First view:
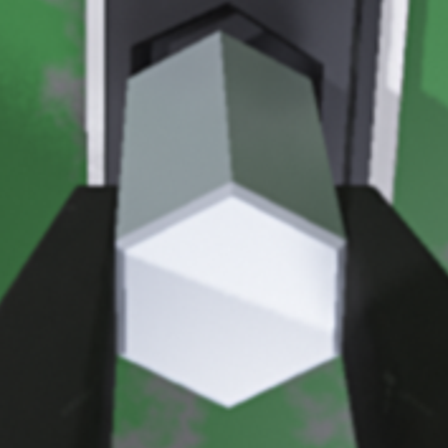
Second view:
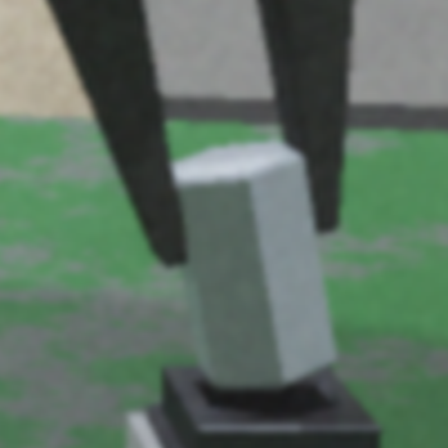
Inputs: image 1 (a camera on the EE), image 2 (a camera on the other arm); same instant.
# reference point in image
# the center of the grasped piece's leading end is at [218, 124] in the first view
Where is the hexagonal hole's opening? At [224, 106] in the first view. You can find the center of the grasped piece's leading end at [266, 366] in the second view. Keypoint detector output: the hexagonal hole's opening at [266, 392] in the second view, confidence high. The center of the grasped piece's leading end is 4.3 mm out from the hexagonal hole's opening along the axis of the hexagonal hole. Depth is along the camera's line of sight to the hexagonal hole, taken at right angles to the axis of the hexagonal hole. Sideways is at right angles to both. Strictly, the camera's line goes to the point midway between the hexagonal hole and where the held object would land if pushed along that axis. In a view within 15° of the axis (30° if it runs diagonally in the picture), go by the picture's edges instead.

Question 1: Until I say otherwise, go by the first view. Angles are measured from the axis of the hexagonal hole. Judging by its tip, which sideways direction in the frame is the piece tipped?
Left
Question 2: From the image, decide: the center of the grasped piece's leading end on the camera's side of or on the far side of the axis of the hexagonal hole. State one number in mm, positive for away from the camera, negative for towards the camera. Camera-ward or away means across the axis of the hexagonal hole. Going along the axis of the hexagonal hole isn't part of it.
+0.1
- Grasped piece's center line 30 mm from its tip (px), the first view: [228, 280]
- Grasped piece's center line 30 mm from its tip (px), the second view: [234, 182]
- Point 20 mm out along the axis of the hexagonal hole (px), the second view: [272, 269]
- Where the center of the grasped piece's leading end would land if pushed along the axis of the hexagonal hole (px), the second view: [265, 392]
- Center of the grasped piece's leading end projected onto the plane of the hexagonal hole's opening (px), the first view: [225, 107]
